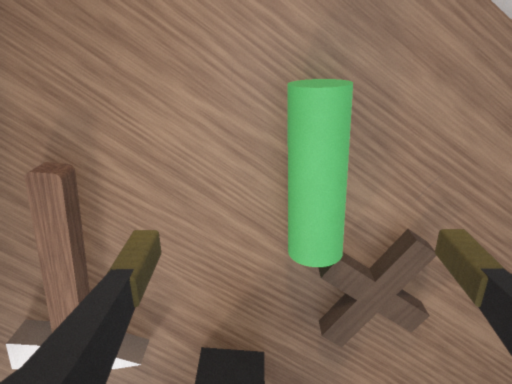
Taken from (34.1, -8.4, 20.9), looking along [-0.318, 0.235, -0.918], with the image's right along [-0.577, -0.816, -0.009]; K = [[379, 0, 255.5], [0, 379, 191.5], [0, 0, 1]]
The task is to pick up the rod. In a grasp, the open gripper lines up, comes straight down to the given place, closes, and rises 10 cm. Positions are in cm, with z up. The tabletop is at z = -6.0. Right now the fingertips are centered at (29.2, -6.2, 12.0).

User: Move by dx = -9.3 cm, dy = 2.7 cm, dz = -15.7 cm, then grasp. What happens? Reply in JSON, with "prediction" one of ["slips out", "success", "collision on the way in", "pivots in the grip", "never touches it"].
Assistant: {"prediction": "success"}

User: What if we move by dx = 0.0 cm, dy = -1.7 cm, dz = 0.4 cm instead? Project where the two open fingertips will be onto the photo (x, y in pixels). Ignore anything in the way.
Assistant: (206, 217) and (504, 216)

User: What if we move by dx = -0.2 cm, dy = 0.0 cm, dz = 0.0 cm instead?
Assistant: (164, 246) and (438, 245)

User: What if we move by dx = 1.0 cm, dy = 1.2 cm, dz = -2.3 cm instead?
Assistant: (129, 202) and (358, 200)

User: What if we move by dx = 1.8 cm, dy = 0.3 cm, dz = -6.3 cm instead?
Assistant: (164, 135) and (345, 134)

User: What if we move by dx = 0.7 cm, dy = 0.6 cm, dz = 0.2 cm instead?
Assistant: (125, 238) and (407, 237)

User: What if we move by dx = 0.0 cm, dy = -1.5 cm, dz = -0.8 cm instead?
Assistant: (208, 201) and (474, 199)

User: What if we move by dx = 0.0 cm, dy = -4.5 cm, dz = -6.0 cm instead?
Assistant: (285, 104) and (478, 103)

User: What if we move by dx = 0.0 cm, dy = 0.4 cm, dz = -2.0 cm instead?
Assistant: (167, 215) and (398, 214)
